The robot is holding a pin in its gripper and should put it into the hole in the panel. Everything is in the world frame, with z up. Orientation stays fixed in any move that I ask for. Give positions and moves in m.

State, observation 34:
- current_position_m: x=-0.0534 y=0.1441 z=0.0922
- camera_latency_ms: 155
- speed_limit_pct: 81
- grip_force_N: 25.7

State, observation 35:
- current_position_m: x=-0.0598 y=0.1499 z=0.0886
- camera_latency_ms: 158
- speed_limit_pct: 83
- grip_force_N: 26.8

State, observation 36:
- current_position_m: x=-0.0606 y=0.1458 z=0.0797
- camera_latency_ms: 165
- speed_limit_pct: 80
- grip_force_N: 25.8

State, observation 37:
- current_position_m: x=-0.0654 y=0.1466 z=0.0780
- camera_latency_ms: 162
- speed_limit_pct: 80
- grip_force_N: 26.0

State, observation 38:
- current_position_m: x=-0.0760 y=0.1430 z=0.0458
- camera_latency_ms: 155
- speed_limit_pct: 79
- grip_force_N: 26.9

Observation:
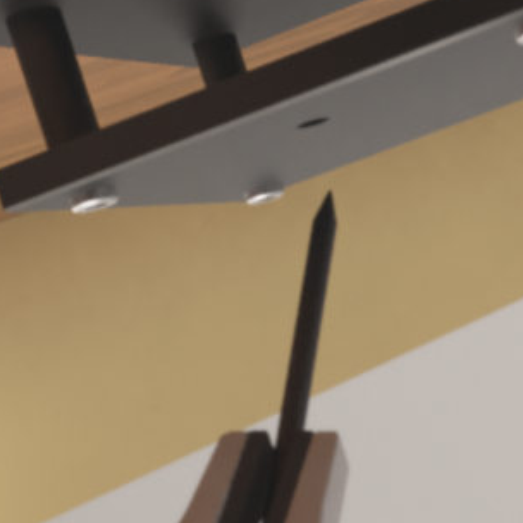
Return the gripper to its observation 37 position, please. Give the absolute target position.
x=-0.0654 y=0.1466 z=0.0780
